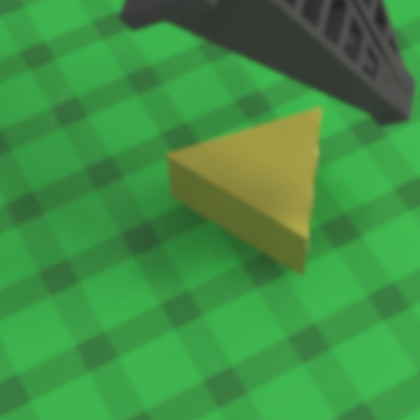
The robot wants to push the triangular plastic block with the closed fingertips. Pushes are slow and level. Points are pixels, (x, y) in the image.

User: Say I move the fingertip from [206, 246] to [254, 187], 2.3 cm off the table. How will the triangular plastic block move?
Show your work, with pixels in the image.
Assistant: In the image, it goes mostly up.
The center of mass is at [264, 186]. Projected to the push's height, it's at [264, 173].
The push's line passes through the center of mass.
Pushing up, through the center of mass, slides it with almost no turn.
Answer: It slides along with almost no turn.
